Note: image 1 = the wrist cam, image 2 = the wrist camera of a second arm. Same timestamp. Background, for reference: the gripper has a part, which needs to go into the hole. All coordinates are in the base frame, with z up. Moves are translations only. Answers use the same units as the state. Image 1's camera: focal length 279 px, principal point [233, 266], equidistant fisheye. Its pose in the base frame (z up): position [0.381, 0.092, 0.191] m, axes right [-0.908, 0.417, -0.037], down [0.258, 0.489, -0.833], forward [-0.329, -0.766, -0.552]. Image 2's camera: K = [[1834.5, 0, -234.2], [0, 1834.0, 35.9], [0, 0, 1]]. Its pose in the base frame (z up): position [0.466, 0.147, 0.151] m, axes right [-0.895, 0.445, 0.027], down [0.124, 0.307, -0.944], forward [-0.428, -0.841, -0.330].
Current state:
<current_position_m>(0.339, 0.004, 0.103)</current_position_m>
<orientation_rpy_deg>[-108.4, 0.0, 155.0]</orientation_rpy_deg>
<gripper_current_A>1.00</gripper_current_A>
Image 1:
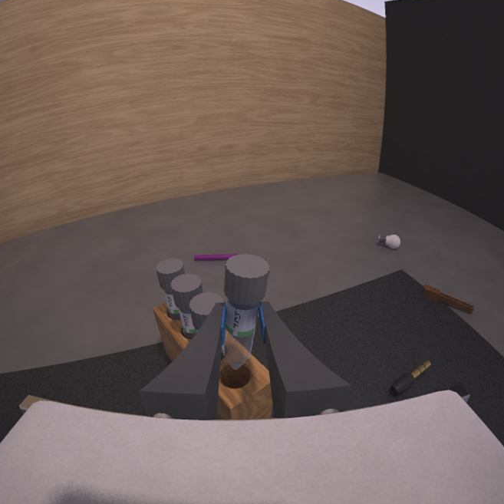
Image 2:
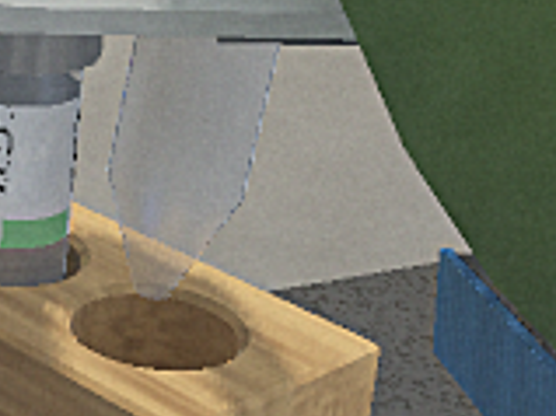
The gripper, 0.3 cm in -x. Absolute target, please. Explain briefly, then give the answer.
Now at (0.339, 0.004, 0.103)
Move by (-0.003, 0.000, 0.000)
x: 0.339 - 0.003 = 0.336
y: 0.004 + 0.000 = 0.004
z: 0.103 + 0.000 = 0.103
So: (0.336, 0.004, 0.103)
